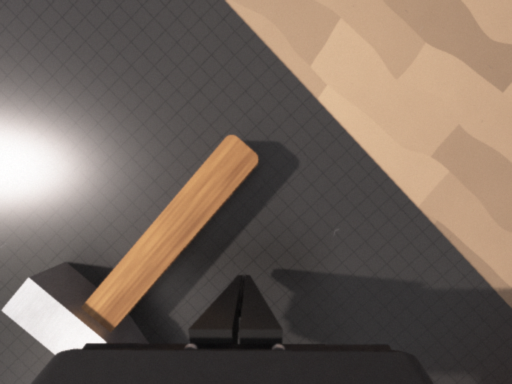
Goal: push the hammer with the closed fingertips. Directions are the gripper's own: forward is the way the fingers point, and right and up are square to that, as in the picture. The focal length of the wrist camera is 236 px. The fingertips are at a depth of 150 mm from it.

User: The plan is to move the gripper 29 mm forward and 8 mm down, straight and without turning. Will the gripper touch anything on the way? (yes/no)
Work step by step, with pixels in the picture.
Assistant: Path of the gripper's tip: (244, 278) to (246, 261)
Height above the table: 16 mm to -15 mm
After 16 mm, a finger hits the table at (245, 272).
Answer: yes
